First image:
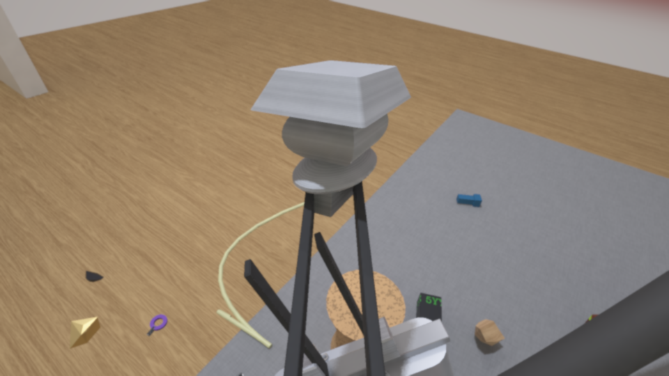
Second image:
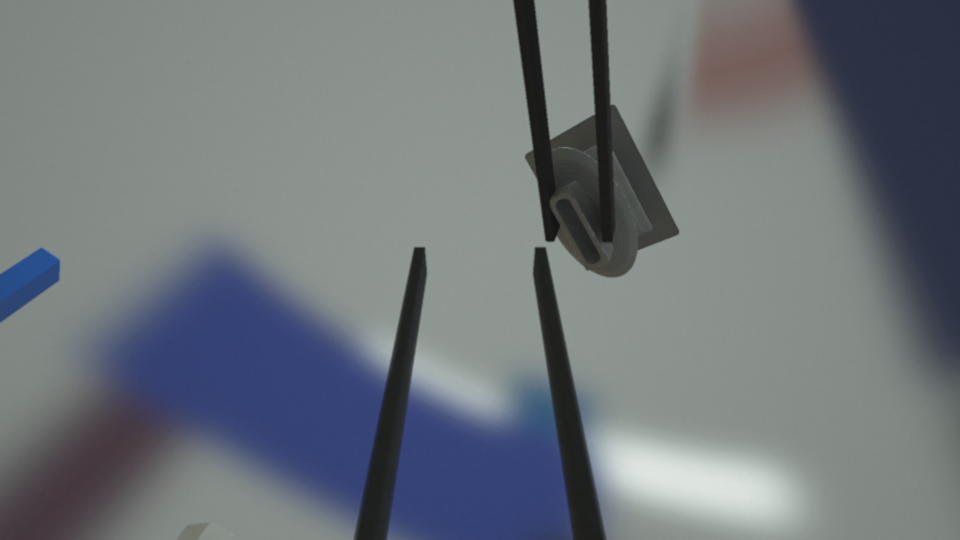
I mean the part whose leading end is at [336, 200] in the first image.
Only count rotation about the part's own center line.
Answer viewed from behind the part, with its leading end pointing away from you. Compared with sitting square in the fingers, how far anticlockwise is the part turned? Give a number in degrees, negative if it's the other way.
-25
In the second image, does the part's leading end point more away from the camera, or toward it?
Toward
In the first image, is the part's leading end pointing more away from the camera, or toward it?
Away
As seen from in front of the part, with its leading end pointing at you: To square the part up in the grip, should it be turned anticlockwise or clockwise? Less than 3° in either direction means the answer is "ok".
Clockwise
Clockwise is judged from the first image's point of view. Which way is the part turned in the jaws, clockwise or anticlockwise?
Clockwise
